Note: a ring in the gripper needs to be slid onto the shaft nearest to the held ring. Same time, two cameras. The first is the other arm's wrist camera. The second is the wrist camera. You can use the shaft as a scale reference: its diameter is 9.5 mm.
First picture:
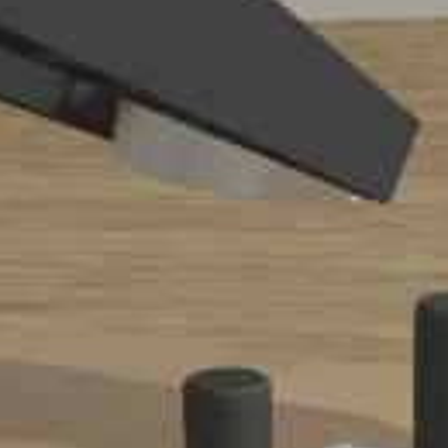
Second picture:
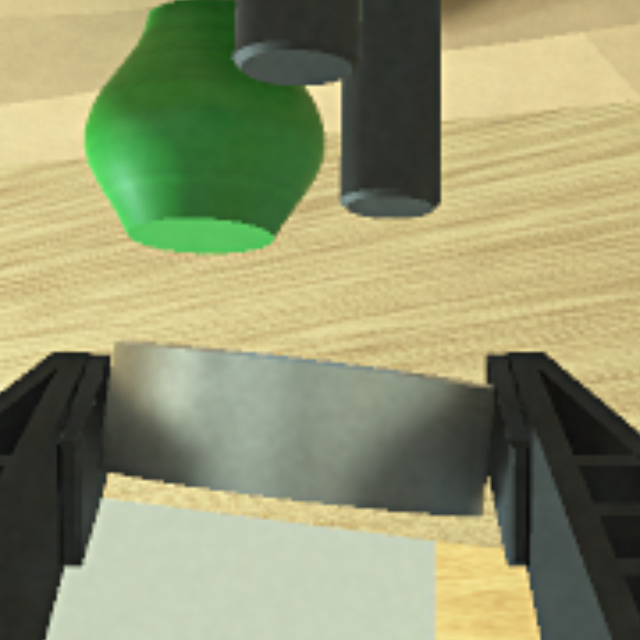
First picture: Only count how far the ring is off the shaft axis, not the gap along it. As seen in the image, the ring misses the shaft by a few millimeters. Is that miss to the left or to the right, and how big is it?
To the right, 2 mm
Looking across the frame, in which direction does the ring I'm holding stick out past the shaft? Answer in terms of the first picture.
To the right.
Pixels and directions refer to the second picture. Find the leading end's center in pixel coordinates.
(305,363)
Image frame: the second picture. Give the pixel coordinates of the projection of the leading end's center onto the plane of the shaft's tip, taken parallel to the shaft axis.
(312,84)
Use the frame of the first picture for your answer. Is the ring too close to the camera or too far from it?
Too far
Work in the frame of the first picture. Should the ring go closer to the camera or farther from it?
Closer
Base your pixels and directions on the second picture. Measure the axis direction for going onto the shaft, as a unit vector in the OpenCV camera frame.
[0.02, -0.94, 0.35]
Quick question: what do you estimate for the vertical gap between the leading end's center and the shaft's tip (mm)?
21 mm
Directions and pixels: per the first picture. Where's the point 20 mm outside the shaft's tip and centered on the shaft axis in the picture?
(222,192)
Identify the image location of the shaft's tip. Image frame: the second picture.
(296,68)
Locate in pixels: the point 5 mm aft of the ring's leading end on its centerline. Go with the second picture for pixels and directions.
(296,433)
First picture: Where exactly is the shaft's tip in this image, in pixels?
(226,378)
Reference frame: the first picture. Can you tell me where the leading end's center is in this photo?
(243,173)
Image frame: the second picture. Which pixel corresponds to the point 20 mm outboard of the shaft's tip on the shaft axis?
(288,335)
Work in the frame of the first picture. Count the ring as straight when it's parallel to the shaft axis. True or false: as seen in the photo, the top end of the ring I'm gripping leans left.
False
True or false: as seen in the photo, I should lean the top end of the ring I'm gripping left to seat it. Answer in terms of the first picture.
True
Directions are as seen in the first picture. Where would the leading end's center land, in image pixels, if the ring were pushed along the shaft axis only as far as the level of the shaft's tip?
(247,369)
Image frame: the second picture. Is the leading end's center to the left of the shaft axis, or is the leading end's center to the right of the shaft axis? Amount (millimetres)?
right, 1 mm
